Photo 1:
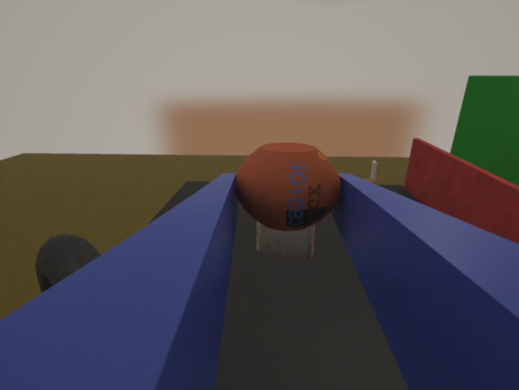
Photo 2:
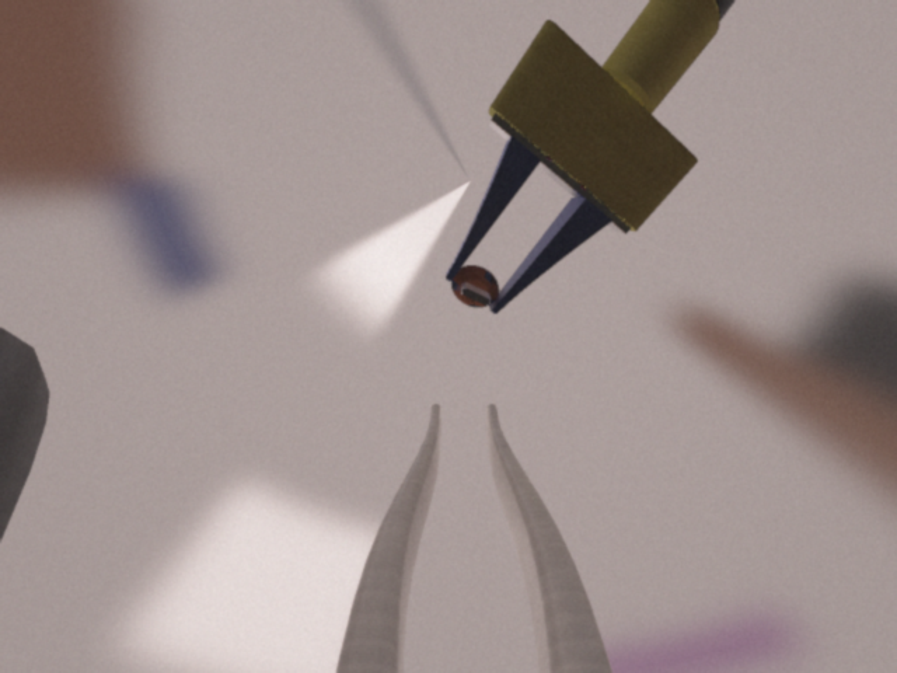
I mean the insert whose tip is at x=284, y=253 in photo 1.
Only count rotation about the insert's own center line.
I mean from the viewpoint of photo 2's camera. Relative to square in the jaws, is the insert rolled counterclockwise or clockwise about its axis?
Counterclockwise
